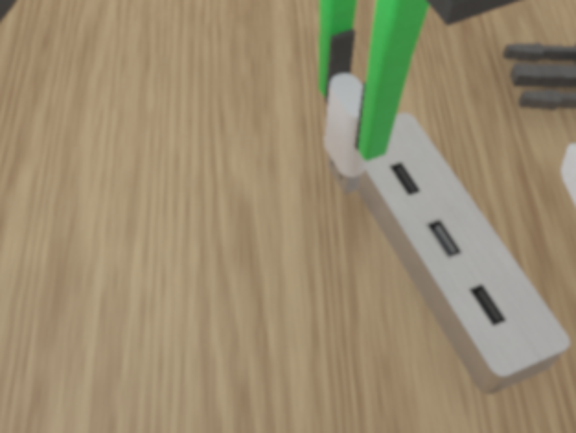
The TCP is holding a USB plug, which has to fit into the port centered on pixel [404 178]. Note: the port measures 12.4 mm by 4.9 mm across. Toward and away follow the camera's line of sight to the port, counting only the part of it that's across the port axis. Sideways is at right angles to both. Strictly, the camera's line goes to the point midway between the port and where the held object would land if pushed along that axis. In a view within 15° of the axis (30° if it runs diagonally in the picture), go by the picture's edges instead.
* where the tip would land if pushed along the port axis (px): [341, 180]
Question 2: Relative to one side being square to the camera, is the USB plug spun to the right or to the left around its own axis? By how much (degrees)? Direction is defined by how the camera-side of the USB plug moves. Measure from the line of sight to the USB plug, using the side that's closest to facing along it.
right, 34°
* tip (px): [342, 177]
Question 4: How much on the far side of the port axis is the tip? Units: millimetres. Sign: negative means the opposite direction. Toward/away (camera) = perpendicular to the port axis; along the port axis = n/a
-9.2
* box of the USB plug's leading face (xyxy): [326, 161, 357, 195]
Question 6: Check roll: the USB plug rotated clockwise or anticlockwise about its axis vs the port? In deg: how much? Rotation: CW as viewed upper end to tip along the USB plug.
0°
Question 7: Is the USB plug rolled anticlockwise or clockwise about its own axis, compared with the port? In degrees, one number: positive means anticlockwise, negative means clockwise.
0
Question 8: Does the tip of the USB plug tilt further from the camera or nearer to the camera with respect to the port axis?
further
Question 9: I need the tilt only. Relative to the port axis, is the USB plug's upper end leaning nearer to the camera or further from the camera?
nearer
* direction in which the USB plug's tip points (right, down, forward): [0.03, 0.66, 0.75]
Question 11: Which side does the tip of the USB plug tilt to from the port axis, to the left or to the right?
right
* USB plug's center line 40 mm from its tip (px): [351, 98]
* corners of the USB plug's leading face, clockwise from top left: [326, 165], [339, 161], [357, 190], [344, 195]
